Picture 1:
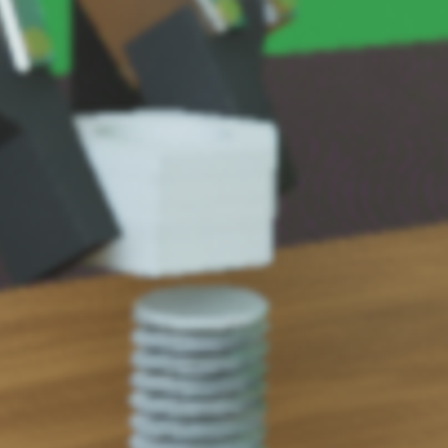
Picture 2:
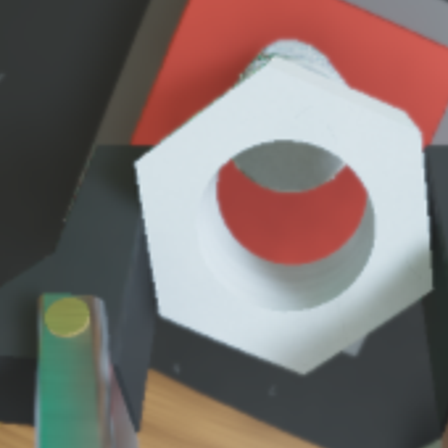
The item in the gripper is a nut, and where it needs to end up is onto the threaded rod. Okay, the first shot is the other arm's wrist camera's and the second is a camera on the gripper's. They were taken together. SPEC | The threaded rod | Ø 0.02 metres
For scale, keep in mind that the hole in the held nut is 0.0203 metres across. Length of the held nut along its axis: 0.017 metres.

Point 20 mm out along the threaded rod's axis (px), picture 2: [290, 154]
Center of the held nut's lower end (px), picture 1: [159, 247]
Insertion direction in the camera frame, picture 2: [0.00, -0.12, 0.99]
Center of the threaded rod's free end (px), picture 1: [201, 302]
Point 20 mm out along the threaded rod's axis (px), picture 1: [204, 167]
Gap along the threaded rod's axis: 7.0 mm
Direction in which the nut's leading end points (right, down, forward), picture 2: [0.04, -0.12, 0.99]
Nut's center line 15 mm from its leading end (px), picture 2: [286, 223]
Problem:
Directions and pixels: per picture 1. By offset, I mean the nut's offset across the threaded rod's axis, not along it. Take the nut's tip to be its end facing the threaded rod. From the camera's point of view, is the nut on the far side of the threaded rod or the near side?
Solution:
The far side
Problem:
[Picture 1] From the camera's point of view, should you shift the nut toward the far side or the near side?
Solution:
The near side
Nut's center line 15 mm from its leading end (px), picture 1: [163, 146]
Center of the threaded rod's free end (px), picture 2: [290, 127]
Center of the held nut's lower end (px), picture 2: [291, 193]
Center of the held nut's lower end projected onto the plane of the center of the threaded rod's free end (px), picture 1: [158, 293]
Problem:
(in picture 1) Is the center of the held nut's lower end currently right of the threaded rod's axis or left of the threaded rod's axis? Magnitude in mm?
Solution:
Left, 6.2 mm
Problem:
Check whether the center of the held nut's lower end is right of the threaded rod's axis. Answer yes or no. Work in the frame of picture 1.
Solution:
No
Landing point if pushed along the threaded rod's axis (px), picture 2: [291, 181]
